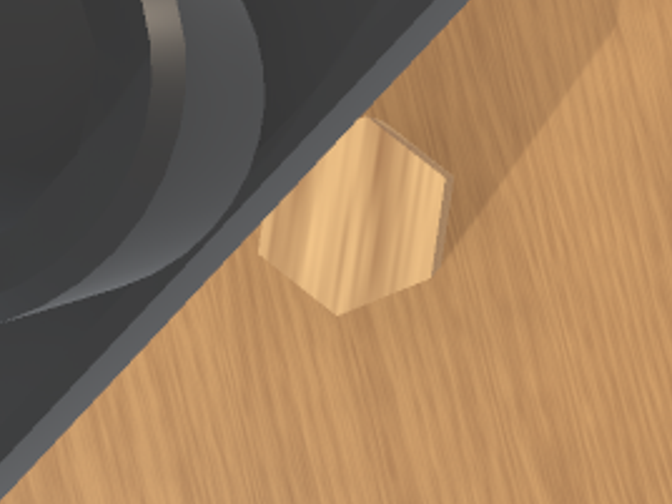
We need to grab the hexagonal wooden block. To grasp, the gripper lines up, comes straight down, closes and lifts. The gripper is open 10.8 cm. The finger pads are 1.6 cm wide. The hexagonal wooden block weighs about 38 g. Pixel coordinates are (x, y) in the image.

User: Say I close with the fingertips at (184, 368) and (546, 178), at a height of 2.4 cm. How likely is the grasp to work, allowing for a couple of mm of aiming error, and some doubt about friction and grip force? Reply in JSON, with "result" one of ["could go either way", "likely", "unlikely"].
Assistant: {"result": "could go either way"}
